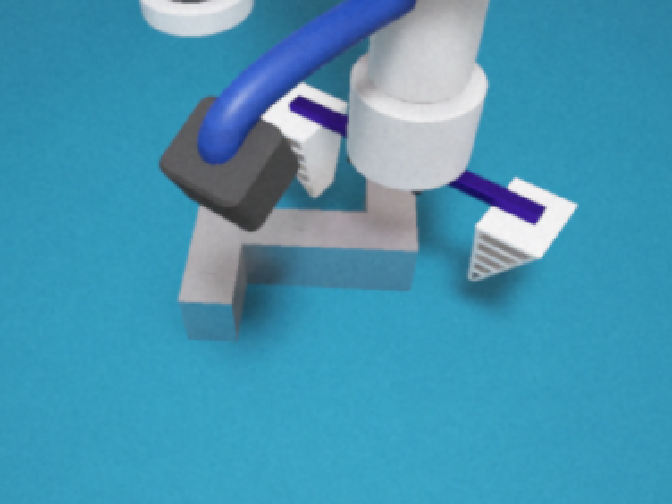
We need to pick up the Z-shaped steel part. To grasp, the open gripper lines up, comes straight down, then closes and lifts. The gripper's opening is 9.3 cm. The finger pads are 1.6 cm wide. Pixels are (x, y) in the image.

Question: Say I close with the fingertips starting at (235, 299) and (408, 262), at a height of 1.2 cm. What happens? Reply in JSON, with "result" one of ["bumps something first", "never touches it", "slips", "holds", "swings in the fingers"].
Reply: {"result": "bumps something first"}
